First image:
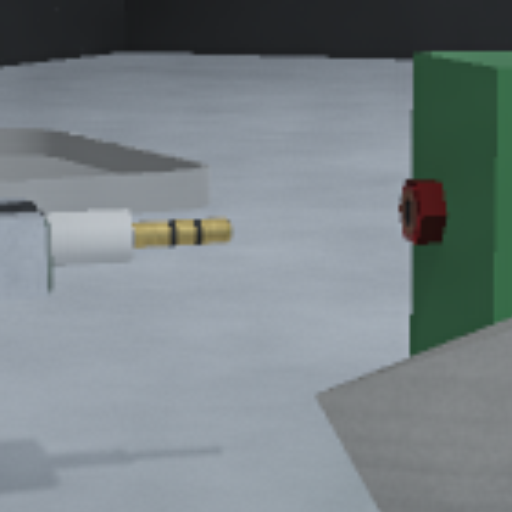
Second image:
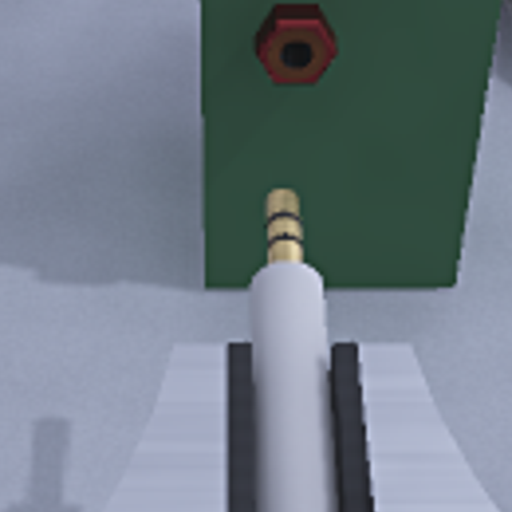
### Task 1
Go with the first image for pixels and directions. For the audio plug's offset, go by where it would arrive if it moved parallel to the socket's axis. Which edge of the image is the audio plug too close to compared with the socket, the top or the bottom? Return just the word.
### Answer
bottom
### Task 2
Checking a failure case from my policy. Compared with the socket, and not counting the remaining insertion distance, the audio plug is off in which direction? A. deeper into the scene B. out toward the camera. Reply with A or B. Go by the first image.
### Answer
A
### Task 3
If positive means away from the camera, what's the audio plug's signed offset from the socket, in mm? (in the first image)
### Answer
+2.8 mm
